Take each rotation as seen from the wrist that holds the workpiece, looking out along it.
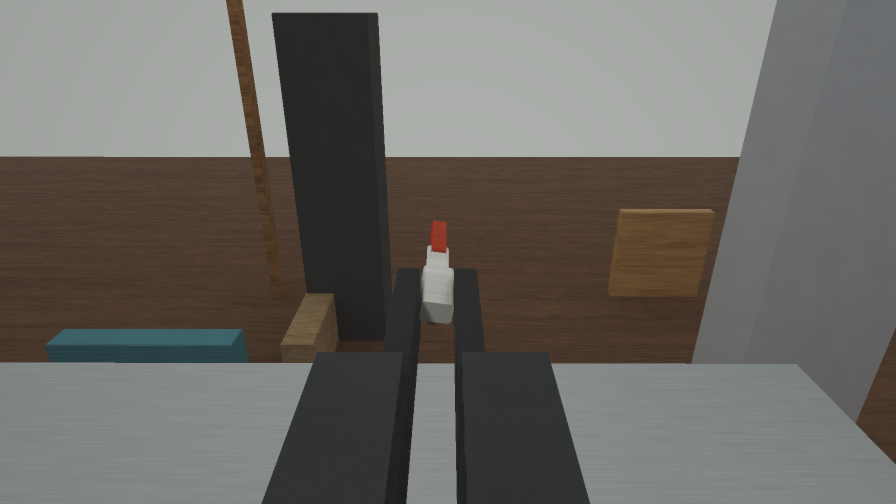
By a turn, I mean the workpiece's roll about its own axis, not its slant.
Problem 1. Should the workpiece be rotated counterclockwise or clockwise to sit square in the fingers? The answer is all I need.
Counterclockwise
